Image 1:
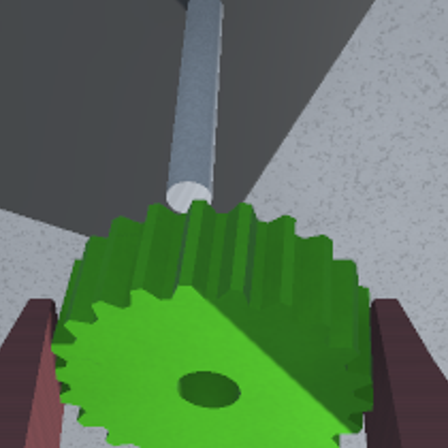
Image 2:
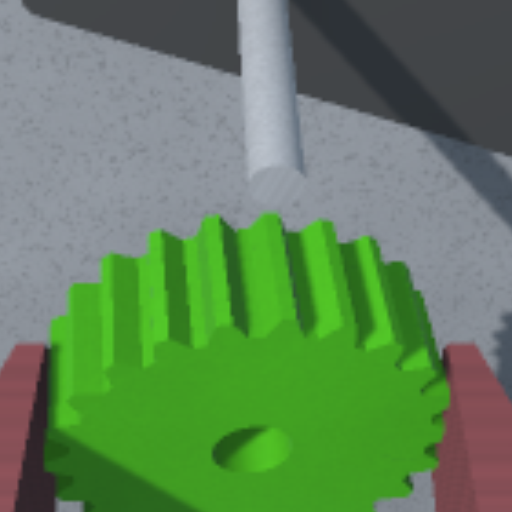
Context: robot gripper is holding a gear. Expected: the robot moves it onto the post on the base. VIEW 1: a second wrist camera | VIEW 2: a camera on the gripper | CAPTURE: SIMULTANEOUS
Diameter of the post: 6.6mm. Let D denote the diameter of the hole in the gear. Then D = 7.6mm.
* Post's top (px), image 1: (188, 198)
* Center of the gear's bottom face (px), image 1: (219, 304)
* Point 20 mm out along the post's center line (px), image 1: (179, 307)
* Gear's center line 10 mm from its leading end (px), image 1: (210, 371)
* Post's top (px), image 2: (277, 185)
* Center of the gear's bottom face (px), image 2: (238, 342)
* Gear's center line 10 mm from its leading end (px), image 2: (249, 427)
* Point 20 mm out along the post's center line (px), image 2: (289, 329)
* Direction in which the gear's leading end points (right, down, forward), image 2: [-0.11, -0.64, 0.76]
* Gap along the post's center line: 20.4 mm
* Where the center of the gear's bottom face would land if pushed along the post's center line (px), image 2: (232, 195)
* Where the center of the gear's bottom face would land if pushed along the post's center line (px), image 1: (224, 192)

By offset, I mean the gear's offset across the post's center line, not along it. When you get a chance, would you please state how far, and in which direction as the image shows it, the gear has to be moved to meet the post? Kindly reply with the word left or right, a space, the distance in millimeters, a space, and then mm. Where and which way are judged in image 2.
right 5.2 mm

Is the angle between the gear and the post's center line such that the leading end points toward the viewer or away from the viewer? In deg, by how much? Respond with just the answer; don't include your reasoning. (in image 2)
Away, 1.5°

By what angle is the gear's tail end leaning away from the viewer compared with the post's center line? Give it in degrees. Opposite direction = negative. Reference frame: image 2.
-1.5

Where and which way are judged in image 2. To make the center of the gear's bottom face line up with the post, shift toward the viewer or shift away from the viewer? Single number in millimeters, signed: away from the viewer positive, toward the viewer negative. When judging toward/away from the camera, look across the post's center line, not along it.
-1.2

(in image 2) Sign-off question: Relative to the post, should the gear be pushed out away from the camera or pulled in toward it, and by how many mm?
In toward the camera, 1.2 mm

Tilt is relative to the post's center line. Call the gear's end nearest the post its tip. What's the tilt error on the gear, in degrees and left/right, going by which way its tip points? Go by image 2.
3.8° left

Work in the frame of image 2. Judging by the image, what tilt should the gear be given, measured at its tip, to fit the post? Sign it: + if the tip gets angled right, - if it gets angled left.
3.8°

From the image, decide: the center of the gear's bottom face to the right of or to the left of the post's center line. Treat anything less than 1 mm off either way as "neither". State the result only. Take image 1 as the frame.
Right

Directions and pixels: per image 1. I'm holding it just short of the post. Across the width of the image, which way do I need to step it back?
To the left.
